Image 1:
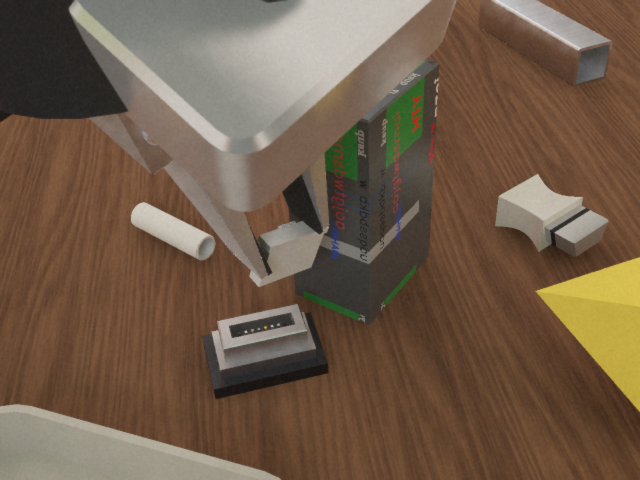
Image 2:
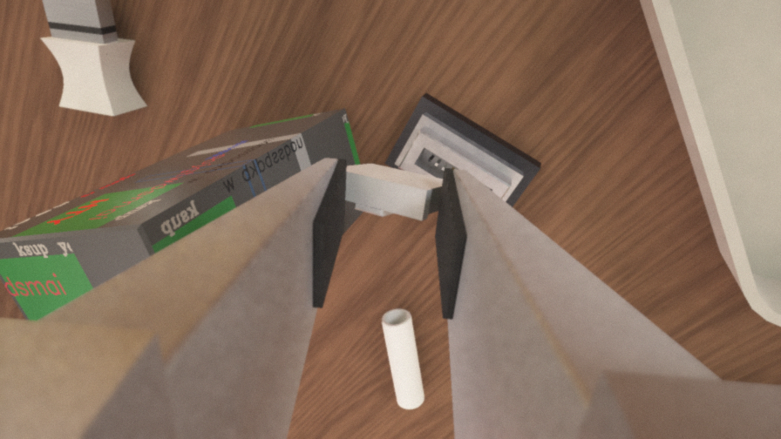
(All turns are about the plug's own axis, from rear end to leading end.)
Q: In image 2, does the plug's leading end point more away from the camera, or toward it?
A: Away
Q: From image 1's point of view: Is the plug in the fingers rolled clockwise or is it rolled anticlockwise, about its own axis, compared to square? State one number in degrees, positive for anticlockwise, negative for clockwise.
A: -4
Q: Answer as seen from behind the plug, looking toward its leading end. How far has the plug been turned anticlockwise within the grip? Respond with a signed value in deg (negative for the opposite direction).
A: -4
